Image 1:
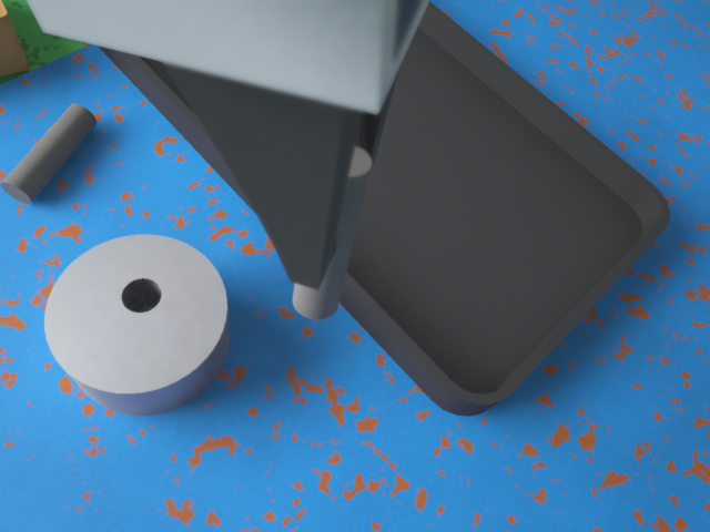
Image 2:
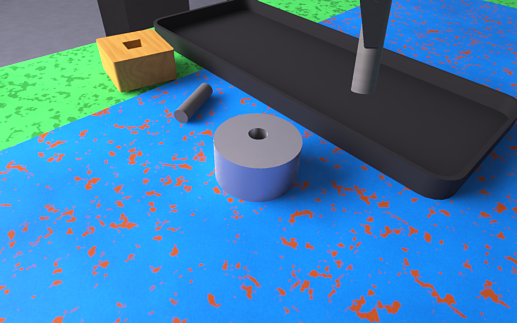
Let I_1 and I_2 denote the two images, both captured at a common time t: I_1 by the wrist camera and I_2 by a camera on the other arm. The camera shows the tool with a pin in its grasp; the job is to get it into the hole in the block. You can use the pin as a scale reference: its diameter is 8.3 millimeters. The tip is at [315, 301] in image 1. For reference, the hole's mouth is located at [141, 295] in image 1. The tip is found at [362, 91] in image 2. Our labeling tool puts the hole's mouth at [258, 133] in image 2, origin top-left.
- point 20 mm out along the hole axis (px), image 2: [259, 93]
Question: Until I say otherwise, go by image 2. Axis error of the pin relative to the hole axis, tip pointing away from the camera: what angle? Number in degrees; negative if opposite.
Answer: -15
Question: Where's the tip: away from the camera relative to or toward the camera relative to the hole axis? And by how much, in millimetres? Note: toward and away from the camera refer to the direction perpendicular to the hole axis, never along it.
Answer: toward, 5 mm
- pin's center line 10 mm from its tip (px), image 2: [367, 62]
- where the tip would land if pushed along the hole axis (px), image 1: [302, 355]
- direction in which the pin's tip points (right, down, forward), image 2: [-0.05, 0.90, 0.44]
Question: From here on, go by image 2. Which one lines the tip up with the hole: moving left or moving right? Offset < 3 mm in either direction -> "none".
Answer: left
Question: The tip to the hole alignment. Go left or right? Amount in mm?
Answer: left, 38 mm
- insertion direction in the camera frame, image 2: [-0.04, 0.75, 0.66]
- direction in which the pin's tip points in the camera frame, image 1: [-0.17, 0.69, 0.71]
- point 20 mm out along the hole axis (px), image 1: [124, 252]
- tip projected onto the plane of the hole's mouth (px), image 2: [346, 153]
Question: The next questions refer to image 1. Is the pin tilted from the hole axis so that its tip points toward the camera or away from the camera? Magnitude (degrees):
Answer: toward, 15 degrees
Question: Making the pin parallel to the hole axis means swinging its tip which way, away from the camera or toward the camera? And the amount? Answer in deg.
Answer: away, 15 degrees
